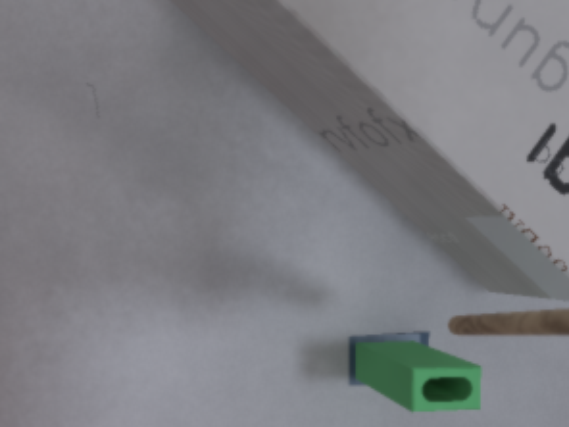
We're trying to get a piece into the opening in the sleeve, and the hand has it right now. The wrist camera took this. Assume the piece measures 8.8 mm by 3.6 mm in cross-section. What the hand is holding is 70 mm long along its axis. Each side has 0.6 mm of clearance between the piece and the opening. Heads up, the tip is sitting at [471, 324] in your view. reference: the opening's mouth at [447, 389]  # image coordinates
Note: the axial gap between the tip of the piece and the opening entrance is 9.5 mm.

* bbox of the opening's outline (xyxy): [422, 376, 472, 402]
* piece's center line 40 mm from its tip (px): [554, 322]
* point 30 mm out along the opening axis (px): [511, 420]
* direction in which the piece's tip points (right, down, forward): [0.00, -0.02, 1.00]
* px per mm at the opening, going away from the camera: 5.0
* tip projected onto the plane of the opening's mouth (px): [453, 319]
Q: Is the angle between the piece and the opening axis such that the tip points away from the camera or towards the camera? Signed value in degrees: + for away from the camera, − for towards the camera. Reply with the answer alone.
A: 7
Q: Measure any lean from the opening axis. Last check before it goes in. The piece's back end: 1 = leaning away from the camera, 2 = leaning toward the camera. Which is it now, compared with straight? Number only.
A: 2
